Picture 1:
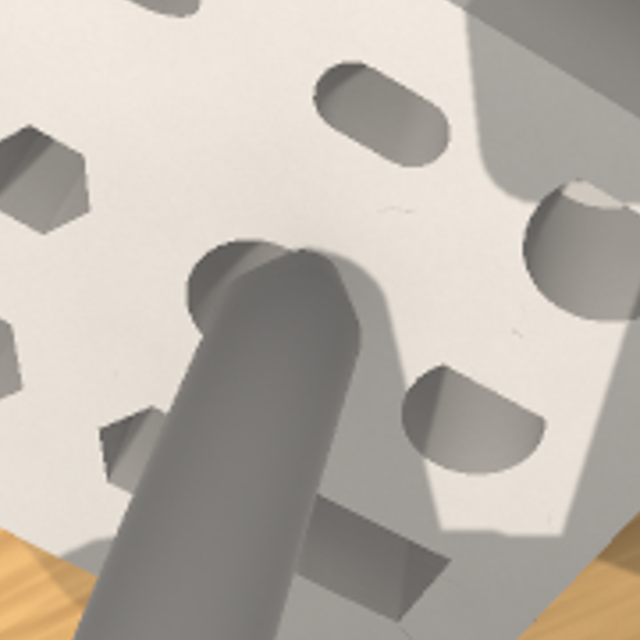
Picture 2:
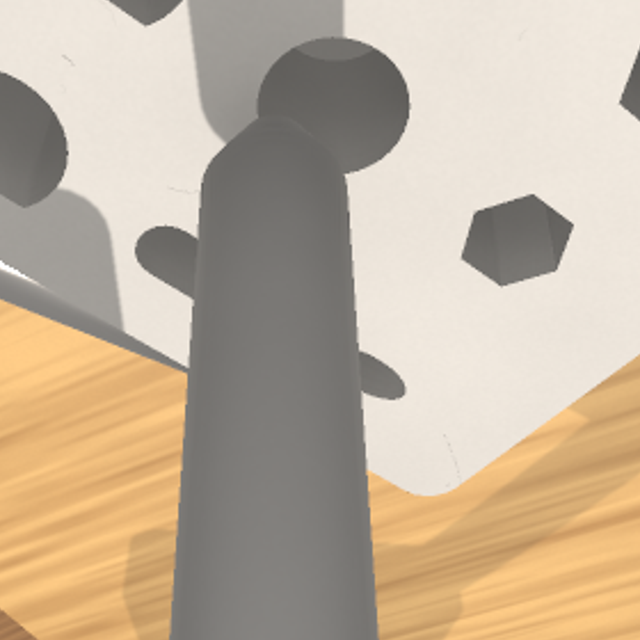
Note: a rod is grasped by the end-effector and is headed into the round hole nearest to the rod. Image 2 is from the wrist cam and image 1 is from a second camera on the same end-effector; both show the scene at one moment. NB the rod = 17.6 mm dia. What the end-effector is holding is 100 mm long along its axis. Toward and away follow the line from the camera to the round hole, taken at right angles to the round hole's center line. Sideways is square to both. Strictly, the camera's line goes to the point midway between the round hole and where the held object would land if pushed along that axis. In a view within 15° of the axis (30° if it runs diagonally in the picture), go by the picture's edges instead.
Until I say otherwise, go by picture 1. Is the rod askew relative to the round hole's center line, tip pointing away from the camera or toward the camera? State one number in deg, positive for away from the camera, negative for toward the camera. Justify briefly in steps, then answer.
If it were straight, the rod would be seen about 34° from end-on
It's seen about 36° from end-on
Its rear end leans 36 - 34 = 2° away from the camera, so its tip points toward the camera
Answer: -2
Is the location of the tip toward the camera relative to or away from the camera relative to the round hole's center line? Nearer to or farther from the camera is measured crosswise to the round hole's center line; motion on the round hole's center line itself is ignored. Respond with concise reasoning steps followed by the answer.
Picture 1: tip at (306, 279), round hole at (258, 303)
Picture 2: tip at (274, 146), round hole at (333, 109)
Let g be the gap along the axis, d the offset away from picture 1's camera, and s the offset to the right in picture 1
s ≈ 4.8 mm
In picture 1 it looks -4.7 mm out along the axis: 0.59 g + 0.81 d - 0.02 s = -4.7
In picture 2 it looks 4.5 mm out along the axis: 0.52 g - 0.77 d - 0.37 s = 4.5
Solving: g = 1.8 mm, d = -7.0 mm
Answer: toward
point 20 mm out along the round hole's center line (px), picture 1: (225, 400)
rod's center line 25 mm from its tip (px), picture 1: (258, 406)
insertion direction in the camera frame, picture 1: [0.00, -0.56, 0.83]
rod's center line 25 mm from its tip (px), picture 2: (274, 270)
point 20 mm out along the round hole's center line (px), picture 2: (330, 205)
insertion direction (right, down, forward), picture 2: [0.05, -0.76, 0.65]
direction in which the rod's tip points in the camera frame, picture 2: [0.00, -0.75, 0.66]
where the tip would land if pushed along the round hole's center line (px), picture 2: (274, 138)
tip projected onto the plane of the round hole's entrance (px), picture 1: (308, 272)
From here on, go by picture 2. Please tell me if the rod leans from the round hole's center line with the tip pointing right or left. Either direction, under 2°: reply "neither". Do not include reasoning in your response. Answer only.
left
